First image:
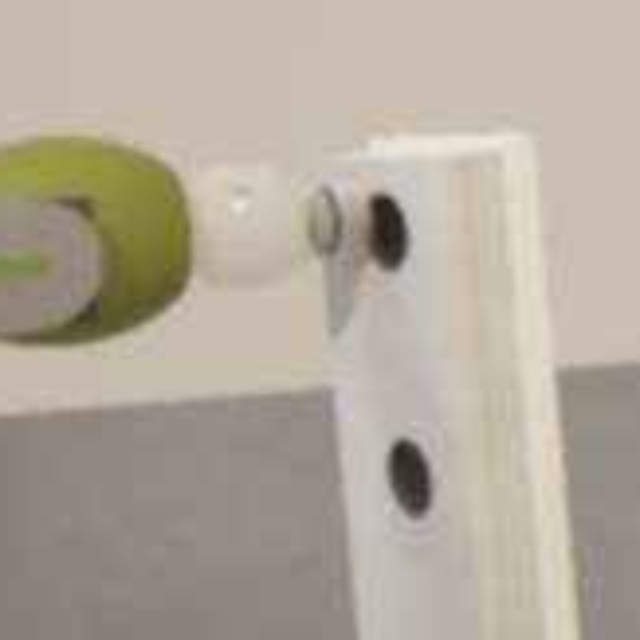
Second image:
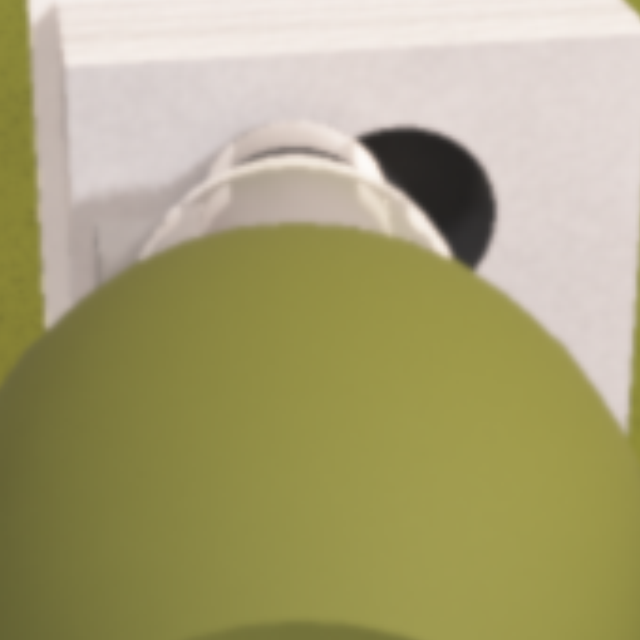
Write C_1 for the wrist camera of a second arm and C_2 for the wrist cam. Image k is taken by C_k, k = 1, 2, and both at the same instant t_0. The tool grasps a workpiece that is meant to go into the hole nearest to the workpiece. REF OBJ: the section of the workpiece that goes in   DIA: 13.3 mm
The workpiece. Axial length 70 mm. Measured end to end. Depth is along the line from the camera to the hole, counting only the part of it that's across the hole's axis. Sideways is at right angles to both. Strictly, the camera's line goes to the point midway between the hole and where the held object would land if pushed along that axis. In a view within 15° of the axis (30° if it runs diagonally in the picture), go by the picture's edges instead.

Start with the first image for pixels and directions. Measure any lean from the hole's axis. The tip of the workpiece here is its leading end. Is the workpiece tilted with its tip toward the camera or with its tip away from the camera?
It's tilted 8° with its tip toward the camera.

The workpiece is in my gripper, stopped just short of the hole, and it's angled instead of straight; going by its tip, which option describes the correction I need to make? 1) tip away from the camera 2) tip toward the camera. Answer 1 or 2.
1

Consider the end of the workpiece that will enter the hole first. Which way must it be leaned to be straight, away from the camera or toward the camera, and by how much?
Away from the camera, 8°

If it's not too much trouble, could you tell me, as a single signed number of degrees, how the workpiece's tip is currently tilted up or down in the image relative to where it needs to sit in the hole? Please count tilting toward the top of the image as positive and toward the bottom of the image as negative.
-4°

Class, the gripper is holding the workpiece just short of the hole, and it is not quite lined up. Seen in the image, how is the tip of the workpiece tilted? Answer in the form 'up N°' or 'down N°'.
down 4°

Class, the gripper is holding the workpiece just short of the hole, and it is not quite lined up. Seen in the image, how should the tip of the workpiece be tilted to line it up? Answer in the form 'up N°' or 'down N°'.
up 4°

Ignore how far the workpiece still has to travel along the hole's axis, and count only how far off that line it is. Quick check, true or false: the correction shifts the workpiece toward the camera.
True

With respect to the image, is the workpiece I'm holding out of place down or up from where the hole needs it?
up
